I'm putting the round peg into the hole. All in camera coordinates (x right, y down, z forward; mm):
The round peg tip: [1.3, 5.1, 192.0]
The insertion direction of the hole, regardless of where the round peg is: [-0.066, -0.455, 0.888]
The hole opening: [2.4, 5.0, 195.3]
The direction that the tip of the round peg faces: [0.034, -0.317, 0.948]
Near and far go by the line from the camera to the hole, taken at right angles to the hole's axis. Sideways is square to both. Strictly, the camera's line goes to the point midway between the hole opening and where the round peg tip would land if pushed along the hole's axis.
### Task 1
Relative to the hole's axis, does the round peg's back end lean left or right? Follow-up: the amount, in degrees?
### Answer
4 degrees left
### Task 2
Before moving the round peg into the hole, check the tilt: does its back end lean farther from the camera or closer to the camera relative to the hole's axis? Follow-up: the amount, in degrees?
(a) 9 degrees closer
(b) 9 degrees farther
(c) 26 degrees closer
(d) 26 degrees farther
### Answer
a
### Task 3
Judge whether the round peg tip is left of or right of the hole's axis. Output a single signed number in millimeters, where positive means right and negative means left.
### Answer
-1
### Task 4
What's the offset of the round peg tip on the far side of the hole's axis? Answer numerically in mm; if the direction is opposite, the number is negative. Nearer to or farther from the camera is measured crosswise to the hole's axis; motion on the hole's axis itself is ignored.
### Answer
-2
